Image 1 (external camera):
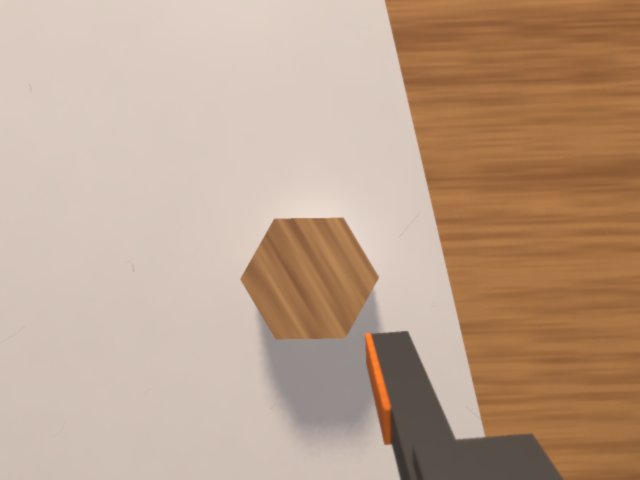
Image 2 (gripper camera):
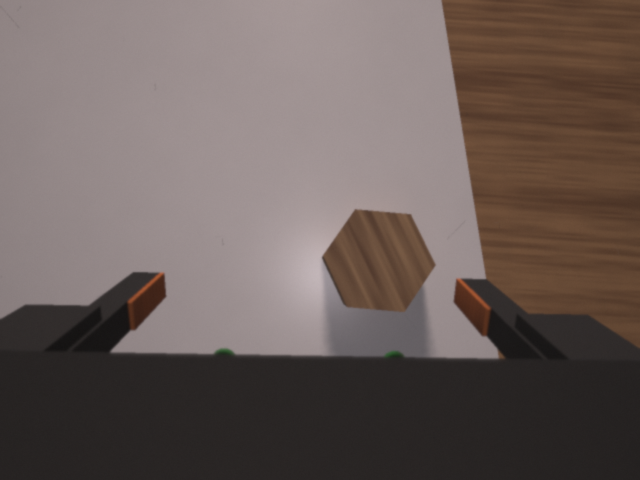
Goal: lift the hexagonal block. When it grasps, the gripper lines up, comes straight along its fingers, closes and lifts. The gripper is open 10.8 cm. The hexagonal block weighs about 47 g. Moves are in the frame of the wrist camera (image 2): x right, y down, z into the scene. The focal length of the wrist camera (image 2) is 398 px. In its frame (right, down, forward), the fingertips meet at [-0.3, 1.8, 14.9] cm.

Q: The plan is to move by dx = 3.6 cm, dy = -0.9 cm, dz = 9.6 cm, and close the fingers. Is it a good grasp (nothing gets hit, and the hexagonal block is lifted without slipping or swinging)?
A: Yes

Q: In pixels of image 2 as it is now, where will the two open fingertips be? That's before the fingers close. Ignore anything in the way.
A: [285, 253] and [460, 256]

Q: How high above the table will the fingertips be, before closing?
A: 0.9 cm
